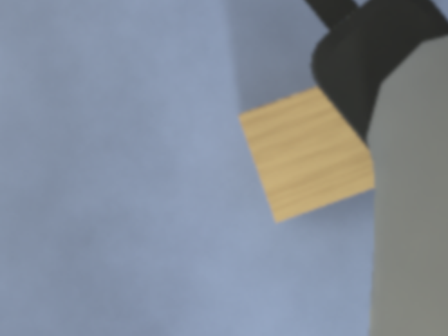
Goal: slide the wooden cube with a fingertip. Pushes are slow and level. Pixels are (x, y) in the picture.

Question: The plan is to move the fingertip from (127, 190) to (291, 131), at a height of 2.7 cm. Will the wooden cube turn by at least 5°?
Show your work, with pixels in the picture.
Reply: In the picture, it goes mostly right.
The center of mass is at (308, 147).
The push's line passes above the center of mass.
Pushing right, above the center of mass, turns it clockwise.
Answer: Yes
